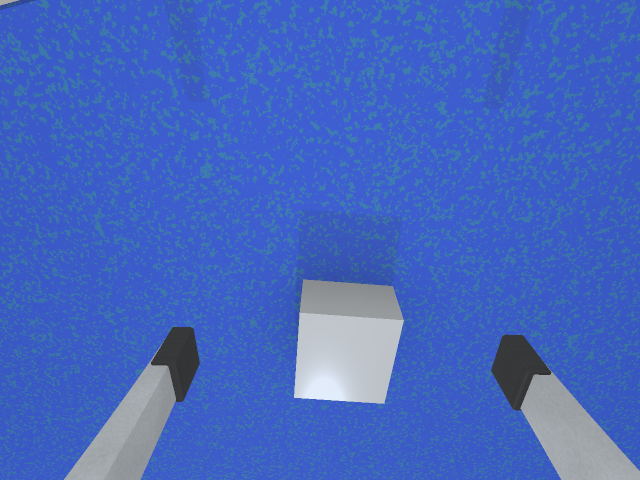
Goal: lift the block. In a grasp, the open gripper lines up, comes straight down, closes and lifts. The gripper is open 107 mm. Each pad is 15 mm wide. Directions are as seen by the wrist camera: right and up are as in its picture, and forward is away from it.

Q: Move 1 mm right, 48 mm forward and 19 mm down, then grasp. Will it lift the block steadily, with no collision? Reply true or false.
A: true
